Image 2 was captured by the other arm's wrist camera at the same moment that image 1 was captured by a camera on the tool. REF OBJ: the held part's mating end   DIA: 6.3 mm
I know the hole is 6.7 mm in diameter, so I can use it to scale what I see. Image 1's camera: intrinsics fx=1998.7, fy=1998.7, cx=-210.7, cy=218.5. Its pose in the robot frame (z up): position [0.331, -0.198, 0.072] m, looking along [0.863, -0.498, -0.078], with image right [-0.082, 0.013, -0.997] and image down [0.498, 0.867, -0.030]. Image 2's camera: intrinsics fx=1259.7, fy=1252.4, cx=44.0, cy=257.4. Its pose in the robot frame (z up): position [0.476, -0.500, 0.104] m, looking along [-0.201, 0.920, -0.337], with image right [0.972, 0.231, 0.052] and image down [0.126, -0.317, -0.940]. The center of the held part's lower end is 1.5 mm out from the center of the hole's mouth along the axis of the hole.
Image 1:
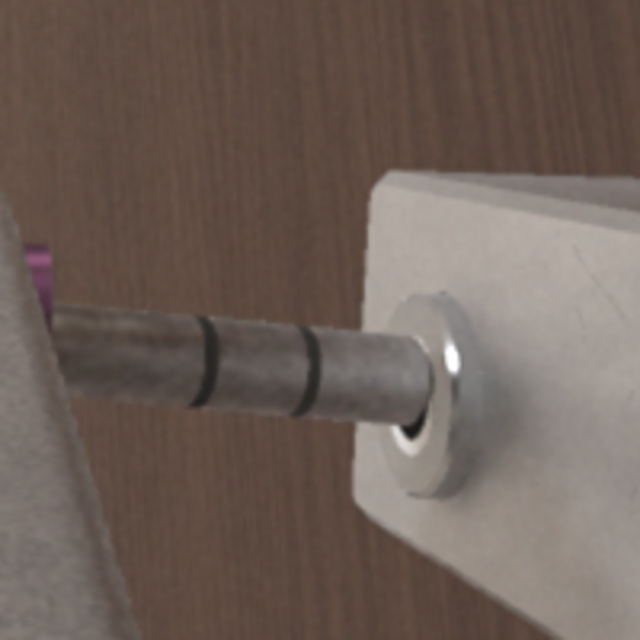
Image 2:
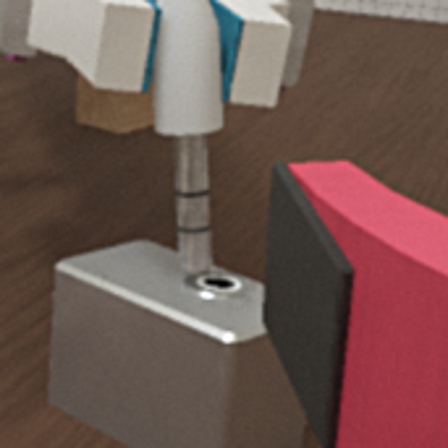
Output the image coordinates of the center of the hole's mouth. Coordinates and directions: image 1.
[411, 395]

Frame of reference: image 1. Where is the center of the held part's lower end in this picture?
[418, 382]

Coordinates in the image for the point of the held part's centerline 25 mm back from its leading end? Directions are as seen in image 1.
[83, 351]

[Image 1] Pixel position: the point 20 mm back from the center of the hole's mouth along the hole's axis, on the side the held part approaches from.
[142, 389]

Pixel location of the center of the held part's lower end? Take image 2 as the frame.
[196, 271]

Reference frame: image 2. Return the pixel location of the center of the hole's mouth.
[219, 283]

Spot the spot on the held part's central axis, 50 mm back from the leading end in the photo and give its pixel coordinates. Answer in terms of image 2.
[183, 25]

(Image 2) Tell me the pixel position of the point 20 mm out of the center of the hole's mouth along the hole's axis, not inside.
[229, 188]

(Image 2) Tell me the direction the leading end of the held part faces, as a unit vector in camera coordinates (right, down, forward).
[0.09, 0.95, 0.30]

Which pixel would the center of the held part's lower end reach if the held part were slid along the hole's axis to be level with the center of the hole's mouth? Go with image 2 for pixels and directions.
[195, 278]

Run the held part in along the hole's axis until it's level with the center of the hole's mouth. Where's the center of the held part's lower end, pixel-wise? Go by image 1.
[438, 382]

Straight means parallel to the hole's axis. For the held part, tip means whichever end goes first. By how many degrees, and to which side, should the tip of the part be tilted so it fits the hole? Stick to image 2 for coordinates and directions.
8° to the left

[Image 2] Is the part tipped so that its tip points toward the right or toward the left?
Its tip points toward the right.

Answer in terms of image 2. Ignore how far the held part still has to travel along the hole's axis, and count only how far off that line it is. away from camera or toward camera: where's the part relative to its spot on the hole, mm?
away from camera, 1.6 mm

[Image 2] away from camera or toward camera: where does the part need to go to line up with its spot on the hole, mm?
toward camera, 1.6 mm
